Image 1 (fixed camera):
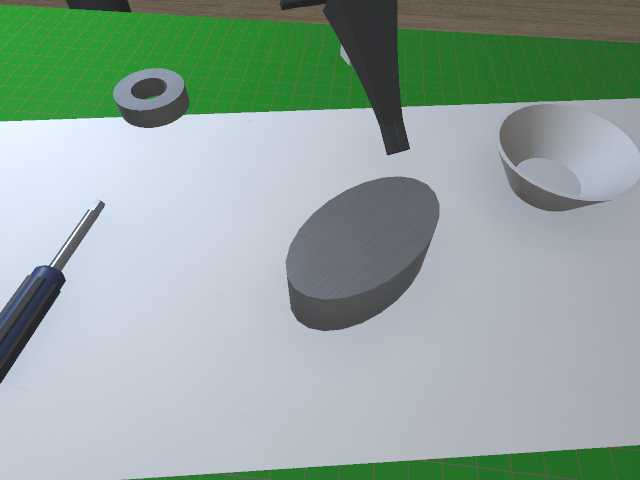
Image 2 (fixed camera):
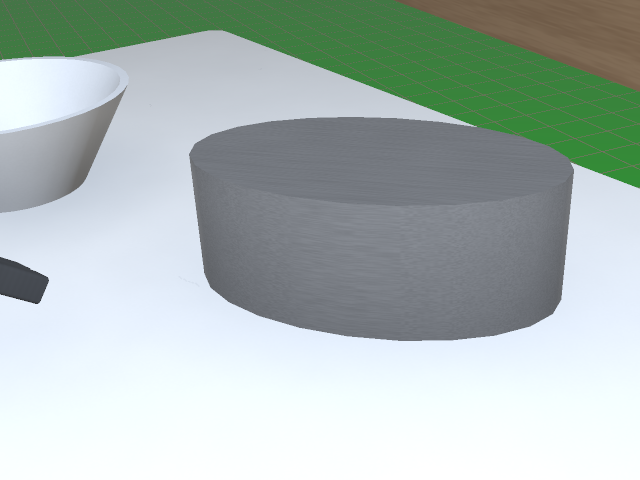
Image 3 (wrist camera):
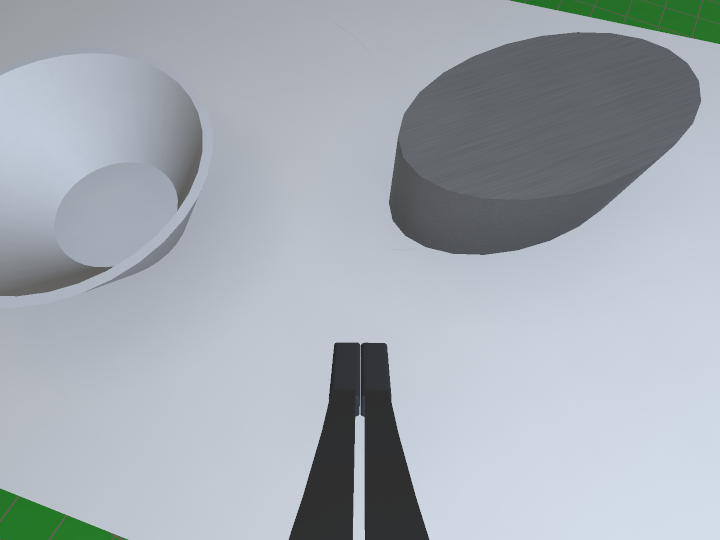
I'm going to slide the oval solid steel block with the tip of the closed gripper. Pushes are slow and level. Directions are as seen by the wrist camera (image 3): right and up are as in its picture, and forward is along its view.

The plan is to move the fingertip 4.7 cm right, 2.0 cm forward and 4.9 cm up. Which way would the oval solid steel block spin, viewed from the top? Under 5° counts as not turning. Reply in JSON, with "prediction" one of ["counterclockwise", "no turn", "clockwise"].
{"prediction": "no turn"}
